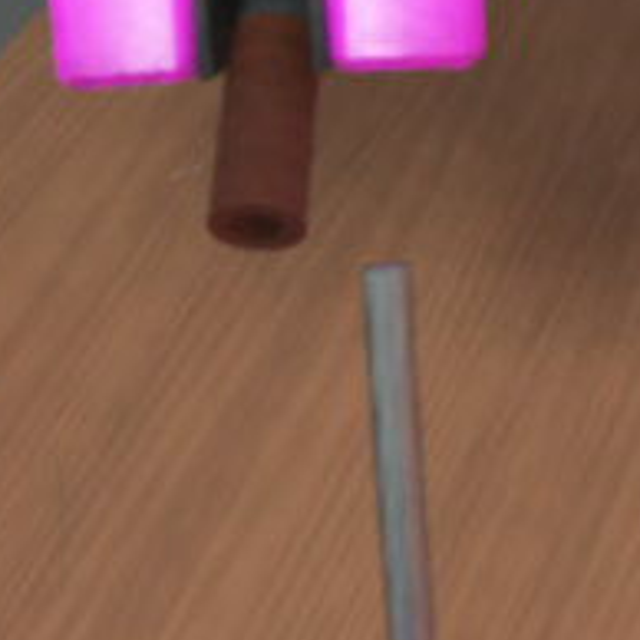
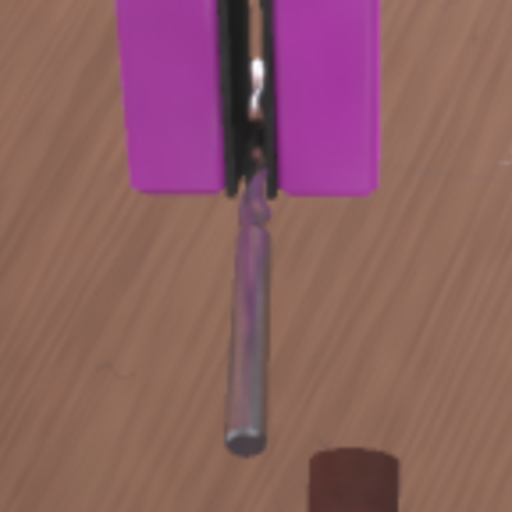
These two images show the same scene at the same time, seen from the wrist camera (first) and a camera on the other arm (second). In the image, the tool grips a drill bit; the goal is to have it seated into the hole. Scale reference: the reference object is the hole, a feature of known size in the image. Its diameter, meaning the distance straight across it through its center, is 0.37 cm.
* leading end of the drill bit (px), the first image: (385, 264)
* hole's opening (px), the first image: (256, 229)
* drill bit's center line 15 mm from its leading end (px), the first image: (400, 484)
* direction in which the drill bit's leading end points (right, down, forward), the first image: [-0.06, -0.99, -0.10]
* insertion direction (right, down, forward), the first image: [0.00, -0.95, 0.30]
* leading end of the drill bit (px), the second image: (245, 445)
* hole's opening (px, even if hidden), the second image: (354, 462)
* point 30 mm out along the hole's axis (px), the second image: (364, 131)
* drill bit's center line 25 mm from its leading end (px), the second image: (254, 248)
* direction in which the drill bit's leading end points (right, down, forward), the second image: [0.03, 0.57, -0.82]
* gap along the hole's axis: 1.7 mm
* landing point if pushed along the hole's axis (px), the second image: (244, 466)
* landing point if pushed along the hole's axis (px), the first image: (386, 242)
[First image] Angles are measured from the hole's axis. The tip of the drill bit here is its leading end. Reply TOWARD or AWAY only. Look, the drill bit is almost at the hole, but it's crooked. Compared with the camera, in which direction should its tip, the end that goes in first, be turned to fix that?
AWAY
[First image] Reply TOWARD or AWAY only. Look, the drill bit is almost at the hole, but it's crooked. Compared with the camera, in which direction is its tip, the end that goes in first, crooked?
TOWARD
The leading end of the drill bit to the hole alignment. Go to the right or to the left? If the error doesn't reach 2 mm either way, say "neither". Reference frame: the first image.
left
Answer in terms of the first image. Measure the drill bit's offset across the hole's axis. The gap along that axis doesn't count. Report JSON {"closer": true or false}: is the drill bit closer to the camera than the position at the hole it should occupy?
{"closer": false}
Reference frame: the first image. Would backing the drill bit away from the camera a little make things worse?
Yes
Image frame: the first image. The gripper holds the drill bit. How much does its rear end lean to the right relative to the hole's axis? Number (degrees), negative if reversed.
+7
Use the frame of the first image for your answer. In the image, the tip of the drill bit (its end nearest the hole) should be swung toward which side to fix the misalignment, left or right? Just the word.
right
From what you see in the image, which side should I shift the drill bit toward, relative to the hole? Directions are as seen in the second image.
The right
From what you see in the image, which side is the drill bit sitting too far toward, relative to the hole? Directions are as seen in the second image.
The left
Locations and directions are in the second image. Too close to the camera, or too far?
Too far.
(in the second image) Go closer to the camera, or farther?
Closer.
